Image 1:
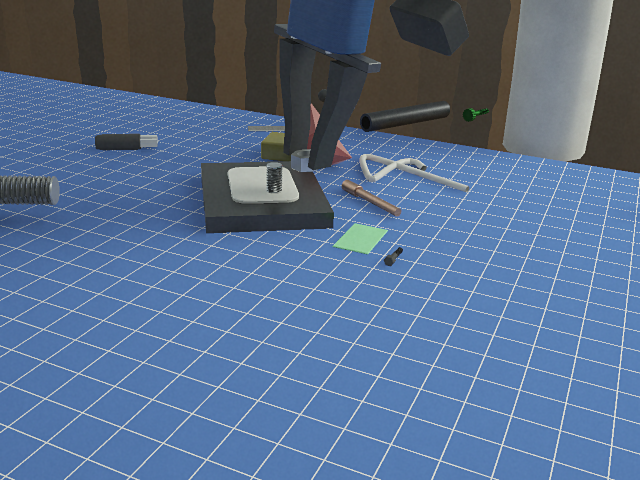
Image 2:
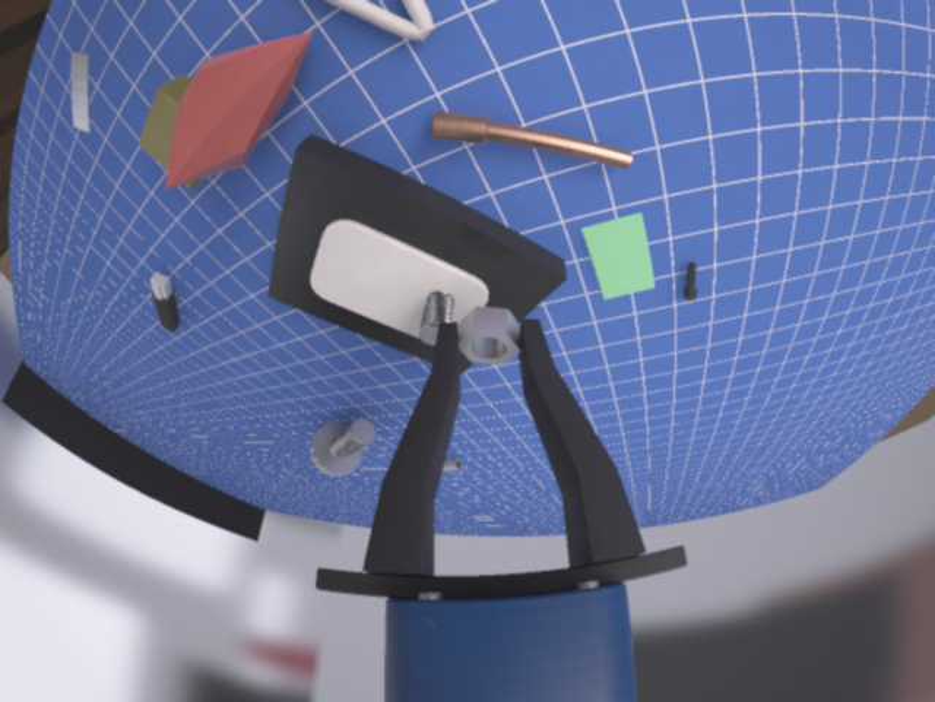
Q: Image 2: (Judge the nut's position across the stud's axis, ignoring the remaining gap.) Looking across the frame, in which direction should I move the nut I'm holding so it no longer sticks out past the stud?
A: To the left.
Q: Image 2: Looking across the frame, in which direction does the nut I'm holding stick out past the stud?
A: To the right.
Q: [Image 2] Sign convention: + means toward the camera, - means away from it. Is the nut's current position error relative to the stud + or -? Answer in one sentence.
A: The error is +.
